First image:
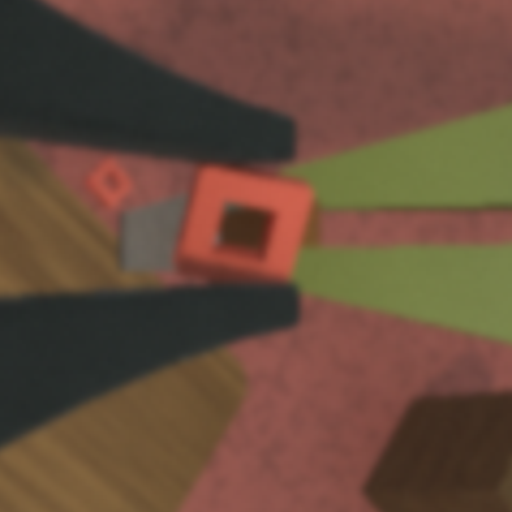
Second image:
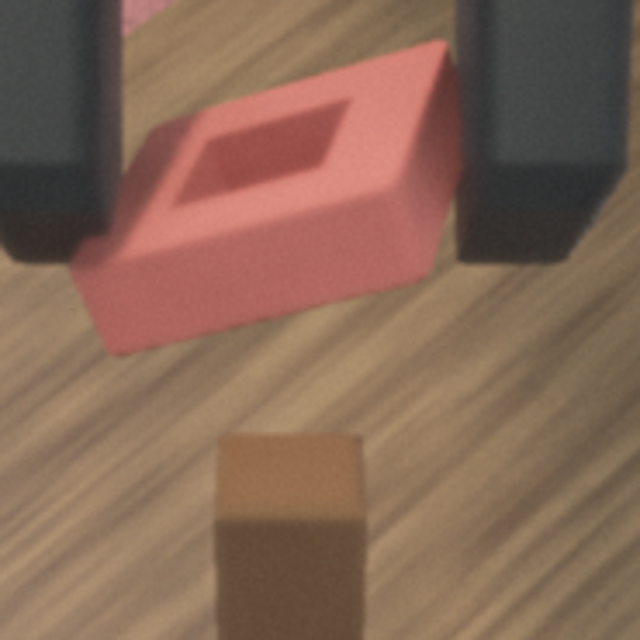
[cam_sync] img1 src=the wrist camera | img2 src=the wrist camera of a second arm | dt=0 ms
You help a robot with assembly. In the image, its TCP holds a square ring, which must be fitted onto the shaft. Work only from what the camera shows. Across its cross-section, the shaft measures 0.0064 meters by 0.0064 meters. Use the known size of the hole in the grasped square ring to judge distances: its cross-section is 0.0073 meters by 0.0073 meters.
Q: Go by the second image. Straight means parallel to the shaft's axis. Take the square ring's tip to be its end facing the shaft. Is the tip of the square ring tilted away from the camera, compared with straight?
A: No

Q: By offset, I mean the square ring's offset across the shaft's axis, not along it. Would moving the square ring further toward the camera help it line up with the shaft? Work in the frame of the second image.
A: Yes

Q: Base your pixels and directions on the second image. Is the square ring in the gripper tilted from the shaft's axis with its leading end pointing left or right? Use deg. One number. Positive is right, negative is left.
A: +21

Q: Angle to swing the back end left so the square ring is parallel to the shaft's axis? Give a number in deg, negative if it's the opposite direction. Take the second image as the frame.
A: -21

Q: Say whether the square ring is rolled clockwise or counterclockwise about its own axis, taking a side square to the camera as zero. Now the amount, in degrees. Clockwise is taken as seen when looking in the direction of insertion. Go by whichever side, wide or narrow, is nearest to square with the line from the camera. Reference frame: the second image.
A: clockwise, 21 degrees

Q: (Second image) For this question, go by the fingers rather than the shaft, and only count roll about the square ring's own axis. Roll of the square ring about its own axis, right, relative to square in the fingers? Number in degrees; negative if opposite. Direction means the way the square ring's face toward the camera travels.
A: -12

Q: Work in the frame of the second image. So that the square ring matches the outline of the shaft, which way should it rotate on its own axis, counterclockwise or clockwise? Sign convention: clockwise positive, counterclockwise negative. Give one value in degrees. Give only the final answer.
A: -12

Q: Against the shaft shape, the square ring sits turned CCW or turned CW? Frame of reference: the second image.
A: CW
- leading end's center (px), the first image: [239, 220]
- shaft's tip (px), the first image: [300, 223]
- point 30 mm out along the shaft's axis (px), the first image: [369, 215]
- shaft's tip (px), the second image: [290, 467]
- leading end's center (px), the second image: [297, 241]
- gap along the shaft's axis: 0.6 cm
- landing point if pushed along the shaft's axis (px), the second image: [297, 350]
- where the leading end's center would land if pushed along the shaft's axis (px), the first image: [230, 222]

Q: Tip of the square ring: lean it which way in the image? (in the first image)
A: Left

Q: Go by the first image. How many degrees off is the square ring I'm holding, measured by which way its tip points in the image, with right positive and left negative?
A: 3°

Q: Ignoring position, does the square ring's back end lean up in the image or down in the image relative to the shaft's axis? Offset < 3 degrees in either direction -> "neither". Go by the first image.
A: down
